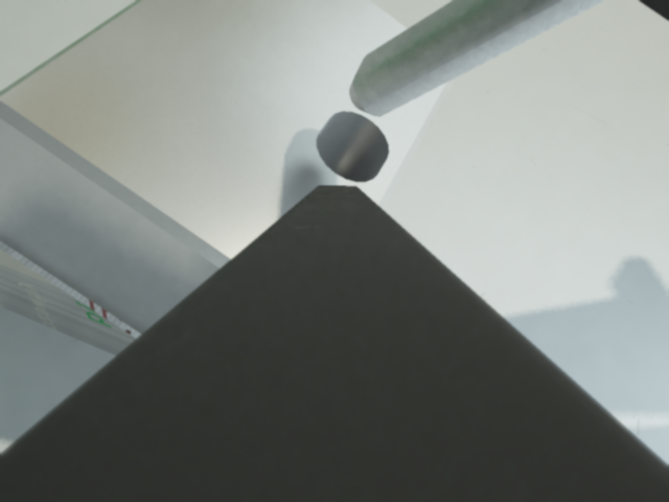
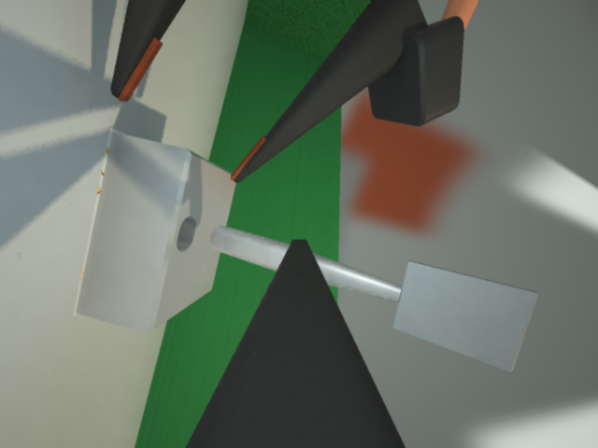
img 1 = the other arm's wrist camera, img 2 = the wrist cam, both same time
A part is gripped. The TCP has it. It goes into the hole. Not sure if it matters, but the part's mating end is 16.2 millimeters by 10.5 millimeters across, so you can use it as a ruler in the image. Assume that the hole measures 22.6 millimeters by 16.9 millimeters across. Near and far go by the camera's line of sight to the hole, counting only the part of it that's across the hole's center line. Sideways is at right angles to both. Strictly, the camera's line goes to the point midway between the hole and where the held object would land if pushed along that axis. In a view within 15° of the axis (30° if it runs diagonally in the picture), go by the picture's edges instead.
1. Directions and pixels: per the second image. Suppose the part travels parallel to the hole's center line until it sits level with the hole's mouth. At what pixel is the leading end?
[192, 230]
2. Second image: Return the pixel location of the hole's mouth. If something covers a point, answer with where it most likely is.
[186, 233]
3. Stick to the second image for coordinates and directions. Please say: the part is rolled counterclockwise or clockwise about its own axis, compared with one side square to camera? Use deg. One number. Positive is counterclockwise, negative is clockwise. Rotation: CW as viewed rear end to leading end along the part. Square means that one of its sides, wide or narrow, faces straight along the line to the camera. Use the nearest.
+20
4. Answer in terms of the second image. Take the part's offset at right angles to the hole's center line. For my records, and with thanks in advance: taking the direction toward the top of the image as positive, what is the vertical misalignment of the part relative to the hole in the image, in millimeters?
+2.6 mm
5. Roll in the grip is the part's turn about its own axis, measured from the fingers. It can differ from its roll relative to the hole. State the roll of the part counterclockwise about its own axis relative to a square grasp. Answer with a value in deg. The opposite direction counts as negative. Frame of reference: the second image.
-17
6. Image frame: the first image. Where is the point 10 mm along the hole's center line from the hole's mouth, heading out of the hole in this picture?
[374, 118]
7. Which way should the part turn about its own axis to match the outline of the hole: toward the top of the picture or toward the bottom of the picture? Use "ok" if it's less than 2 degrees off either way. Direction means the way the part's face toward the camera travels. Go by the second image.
up
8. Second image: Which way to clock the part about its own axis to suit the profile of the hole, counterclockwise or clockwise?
clockwise
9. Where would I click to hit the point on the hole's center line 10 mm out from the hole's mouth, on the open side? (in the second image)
[202, 237]
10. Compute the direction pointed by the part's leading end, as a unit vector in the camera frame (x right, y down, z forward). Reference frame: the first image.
[-0.68, 0.22, 0.70]
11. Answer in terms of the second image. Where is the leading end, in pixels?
[214, 236]
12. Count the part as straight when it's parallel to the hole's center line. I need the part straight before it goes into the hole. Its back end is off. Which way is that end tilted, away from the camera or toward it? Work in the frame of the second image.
Toward the camera.
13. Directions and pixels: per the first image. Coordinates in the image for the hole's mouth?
[353, 145]
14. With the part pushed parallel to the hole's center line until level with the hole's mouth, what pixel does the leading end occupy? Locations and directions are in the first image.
[332, 135]
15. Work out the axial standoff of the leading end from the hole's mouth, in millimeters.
14.8 mm
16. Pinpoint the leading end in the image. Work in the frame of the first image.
[361, 92]
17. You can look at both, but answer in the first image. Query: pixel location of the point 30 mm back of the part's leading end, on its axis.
[480, 24]
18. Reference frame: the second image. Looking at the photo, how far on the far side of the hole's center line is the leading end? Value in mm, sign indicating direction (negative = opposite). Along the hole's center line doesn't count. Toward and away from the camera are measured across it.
+5.0
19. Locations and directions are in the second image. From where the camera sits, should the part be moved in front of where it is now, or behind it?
in front
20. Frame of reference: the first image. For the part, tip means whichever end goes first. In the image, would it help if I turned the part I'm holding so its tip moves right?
Yes
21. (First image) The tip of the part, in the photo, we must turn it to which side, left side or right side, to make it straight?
right
